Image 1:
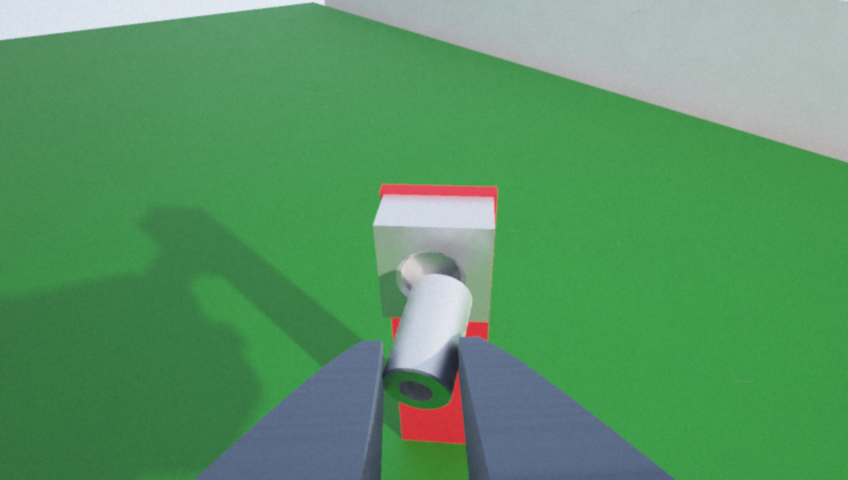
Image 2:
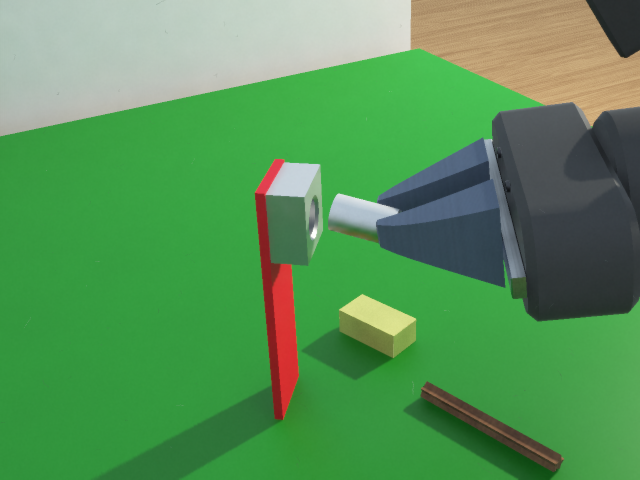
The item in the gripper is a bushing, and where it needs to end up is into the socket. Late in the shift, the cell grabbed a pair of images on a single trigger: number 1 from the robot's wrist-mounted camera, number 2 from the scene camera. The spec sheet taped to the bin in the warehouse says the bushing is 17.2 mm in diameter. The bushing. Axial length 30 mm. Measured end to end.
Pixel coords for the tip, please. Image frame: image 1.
(441, 295)
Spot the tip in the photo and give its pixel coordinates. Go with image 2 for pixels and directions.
(334, 211)
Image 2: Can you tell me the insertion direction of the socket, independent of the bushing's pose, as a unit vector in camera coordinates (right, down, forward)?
[-0.98, -0.07, 0.21]
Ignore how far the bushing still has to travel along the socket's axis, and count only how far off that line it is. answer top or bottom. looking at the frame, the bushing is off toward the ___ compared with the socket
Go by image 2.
top
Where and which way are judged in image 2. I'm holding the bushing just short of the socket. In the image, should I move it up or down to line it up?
down
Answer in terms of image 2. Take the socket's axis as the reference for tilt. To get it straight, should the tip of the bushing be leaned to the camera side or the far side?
Lean it 3° to the camera side.
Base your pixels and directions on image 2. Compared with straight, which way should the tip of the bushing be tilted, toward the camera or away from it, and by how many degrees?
Toward the camera, 3°
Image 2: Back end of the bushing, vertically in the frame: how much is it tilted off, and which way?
11°, down
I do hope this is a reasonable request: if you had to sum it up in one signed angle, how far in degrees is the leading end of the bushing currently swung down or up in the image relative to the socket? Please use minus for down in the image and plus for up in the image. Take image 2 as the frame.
+11°
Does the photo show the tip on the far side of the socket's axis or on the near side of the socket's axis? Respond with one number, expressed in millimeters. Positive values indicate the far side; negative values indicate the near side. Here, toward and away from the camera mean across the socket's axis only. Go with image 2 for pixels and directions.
3
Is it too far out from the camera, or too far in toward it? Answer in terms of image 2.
Too far out from the camera, 3 mm.
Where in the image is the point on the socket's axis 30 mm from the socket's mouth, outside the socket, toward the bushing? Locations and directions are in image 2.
(379, 222)
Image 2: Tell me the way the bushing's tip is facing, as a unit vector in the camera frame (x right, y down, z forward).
[-0.93, -0.26, 0.25]
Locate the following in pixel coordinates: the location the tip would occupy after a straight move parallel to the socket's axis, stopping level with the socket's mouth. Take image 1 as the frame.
(443, 275)
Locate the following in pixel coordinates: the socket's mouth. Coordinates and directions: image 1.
(430, 279)
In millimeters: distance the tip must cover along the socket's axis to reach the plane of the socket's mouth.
9 mm
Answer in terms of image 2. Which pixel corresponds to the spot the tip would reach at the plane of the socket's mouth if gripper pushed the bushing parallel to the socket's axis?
(315, 210)
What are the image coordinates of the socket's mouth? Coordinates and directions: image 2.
(314, 217)
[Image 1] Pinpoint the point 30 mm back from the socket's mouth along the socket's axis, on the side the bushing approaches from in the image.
(419, 358)
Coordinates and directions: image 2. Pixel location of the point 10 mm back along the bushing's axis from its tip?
(355, 217)
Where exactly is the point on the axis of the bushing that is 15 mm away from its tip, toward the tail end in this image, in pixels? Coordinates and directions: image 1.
(429, 340)
